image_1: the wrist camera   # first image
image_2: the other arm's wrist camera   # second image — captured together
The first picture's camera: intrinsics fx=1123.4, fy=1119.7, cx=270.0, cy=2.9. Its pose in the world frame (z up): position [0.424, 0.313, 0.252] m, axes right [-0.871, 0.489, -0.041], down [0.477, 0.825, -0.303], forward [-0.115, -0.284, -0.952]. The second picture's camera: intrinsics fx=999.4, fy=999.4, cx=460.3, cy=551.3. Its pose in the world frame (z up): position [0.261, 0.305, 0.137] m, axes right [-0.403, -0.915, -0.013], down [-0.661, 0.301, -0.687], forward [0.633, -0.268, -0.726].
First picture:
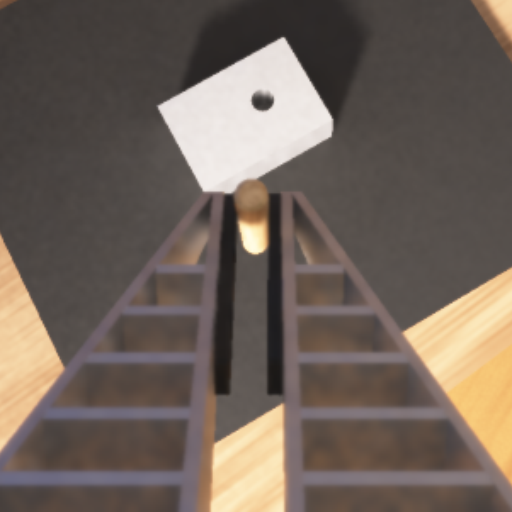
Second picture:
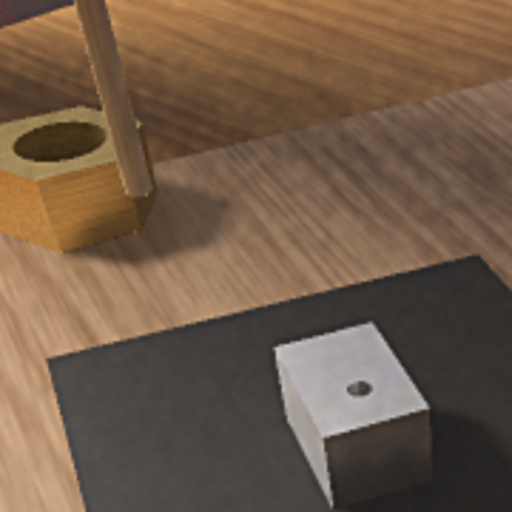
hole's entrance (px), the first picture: [262, 100]
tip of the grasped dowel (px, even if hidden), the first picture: [255, 241]
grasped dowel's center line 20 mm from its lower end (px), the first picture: [254, 225]
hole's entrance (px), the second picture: [359, 389]
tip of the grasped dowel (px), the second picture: [139, 193]
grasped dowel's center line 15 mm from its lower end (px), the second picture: [115, 102]
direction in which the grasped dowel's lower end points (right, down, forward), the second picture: [0.00, 0.66, 0.75]
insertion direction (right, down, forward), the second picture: [0.01, 0.69, 0.73]
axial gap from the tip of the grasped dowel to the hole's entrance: 38.2 mm
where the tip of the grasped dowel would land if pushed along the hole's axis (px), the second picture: [189, 383]
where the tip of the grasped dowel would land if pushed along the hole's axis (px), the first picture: [265, 260]
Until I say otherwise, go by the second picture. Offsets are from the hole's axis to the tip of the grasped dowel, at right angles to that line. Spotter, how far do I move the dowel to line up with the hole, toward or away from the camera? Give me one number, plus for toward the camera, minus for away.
+10.1 mm
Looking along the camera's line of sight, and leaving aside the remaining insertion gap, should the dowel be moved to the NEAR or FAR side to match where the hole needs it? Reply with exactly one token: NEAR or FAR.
NEAR
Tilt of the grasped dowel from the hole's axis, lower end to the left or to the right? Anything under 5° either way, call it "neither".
neither
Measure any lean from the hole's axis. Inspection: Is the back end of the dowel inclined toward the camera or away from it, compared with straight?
The back end is inclined 3° toward the camera.
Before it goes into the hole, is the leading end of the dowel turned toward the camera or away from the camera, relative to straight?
away
